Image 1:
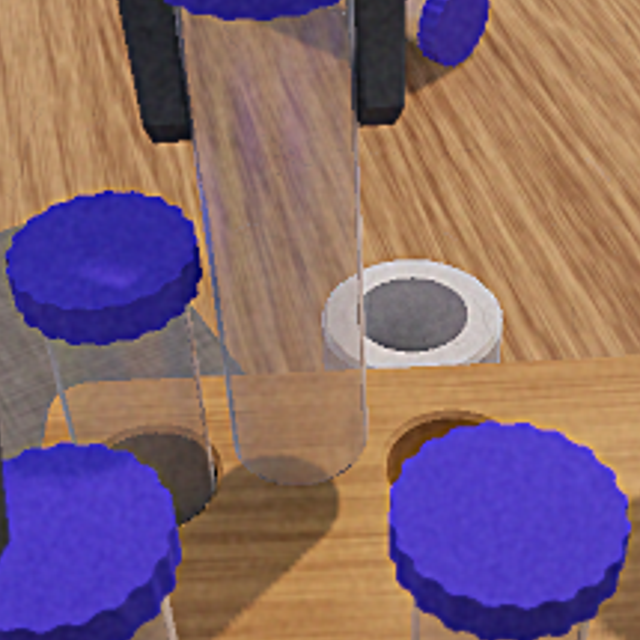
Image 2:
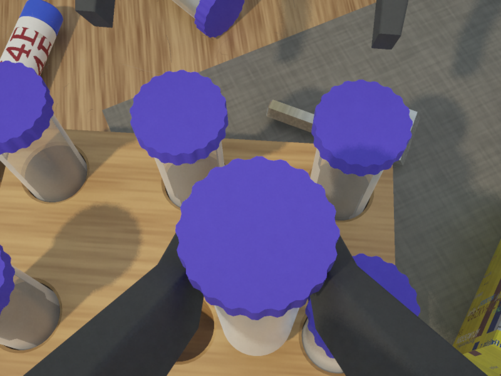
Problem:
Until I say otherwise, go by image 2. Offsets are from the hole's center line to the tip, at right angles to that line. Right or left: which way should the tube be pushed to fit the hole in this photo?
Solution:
It should be pushed to the left.
